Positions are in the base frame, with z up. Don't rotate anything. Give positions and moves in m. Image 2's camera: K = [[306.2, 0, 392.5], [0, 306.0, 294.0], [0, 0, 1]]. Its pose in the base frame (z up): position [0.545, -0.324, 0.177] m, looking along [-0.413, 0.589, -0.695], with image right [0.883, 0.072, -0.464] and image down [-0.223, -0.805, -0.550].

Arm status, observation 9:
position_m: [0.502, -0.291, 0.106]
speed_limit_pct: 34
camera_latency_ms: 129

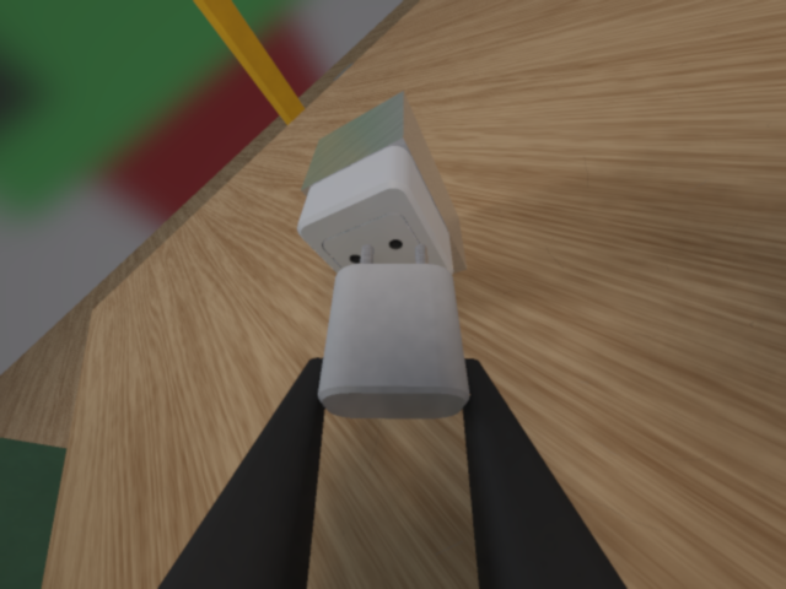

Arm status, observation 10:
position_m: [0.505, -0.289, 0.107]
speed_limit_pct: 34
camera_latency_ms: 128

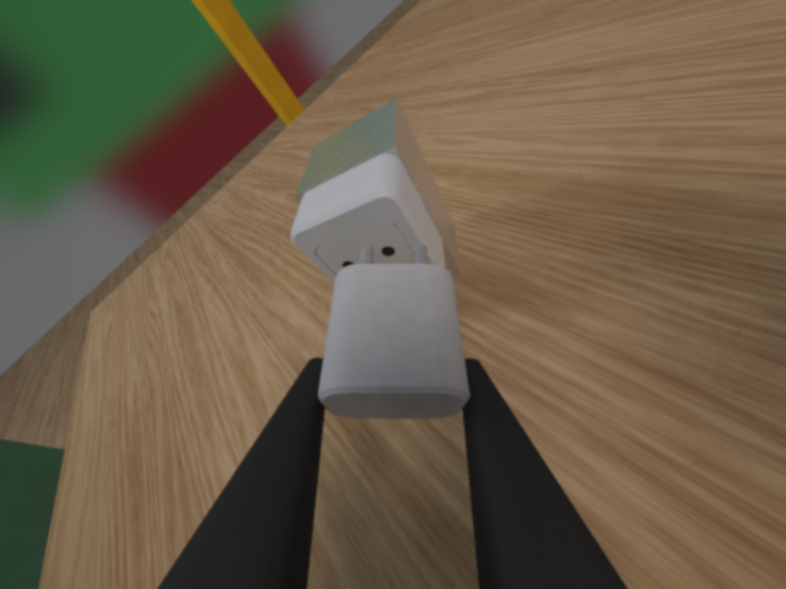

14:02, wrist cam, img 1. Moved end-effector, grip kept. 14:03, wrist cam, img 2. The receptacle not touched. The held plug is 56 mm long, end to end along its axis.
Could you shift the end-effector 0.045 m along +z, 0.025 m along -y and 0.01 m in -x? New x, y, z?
[0.495, -0.314, 0.152]
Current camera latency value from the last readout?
128 ms
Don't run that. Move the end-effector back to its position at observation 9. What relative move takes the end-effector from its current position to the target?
[-0.003, -0.002, -0.001]
